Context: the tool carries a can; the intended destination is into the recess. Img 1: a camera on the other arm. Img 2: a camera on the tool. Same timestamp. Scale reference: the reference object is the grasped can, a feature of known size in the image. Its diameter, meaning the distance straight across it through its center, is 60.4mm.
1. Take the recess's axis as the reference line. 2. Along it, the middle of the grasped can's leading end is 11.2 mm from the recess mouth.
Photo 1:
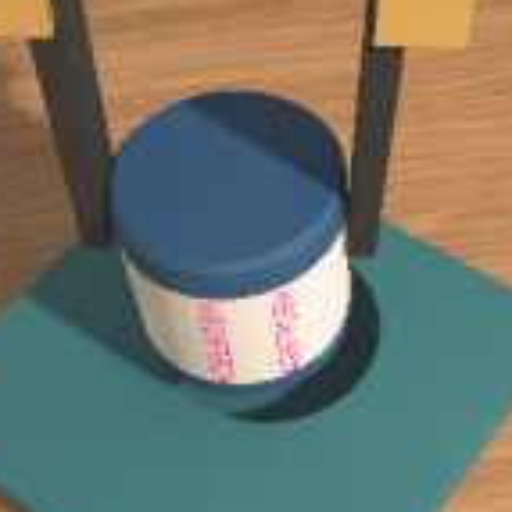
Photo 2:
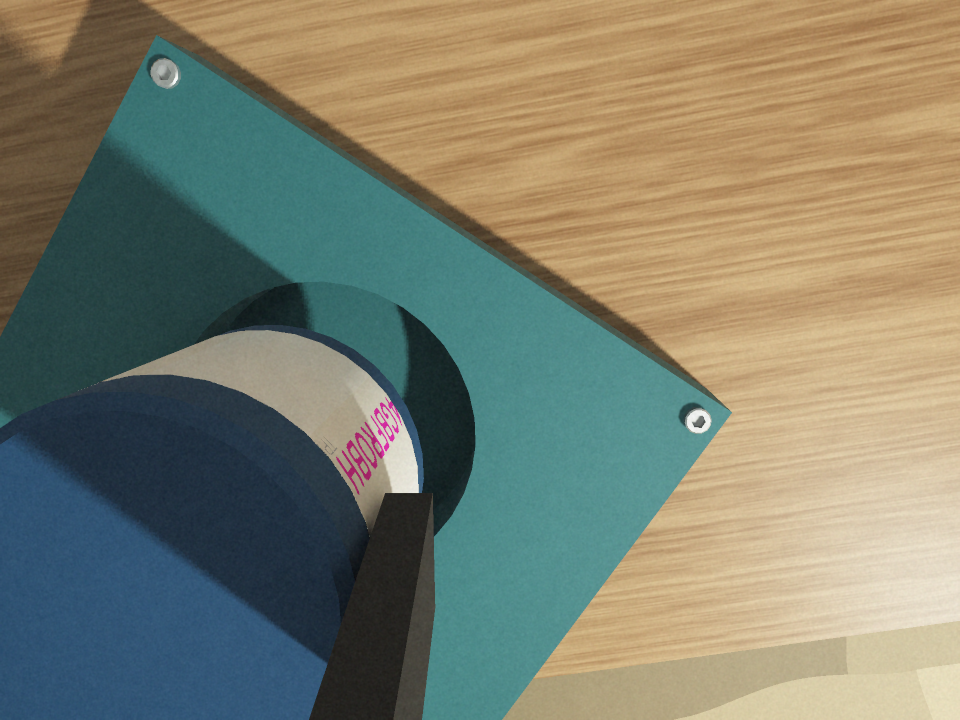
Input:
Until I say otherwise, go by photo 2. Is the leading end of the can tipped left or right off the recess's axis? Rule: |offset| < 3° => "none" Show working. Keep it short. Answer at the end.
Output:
Leading end at (283, 464)
50 mm back along its center line: (174, 574)
If it were straight, that would be at (186, 576)
The difference has a component of 12.2 px left
At about 6.66 px/mm, that's 12.2 / 6.66 = 1.8 mm
Its tail end leans asin(1.8 / 50) = 2° that way, so its leading end points right
So: none
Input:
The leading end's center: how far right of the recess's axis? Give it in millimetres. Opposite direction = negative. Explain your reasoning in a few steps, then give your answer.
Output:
Leading end at (283, 464), recess at (322, 435)
Gap along the axis ≈ 11.2 mm
Pushed straight in, it lands at (297, 448)
Its miss has a component of 24.9 px left
Scale that way ≈ 4.41 px/mm
Offset = 24.9 / 4.41 = 5.6 mm
So: -5.6
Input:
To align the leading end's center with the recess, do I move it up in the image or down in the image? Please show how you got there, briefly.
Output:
Leading end at (283, 464), recess at (322, 435)
Gap along the axis ≈ 11.2 mm
Pushed straight in, it lands at (297, 448)
Its miss has a component of 13.2 px down in the image
Scale that way ≈ 4.27 px/mm
Offset = 13.2 / 4.27 = 3.1 mm
So: Up
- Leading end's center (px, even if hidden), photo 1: (247, 312)
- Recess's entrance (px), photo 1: (268, 324)
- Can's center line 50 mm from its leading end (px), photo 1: (229, 203)
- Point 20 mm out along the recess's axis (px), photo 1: (265, 287)
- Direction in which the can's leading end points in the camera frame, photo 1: [0.10, 0.50, 0.86]
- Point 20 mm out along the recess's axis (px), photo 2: (298, 464)
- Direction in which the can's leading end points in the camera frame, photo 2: [0.07, -0.19, 0.98]
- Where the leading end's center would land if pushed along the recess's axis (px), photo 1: (249, 332)
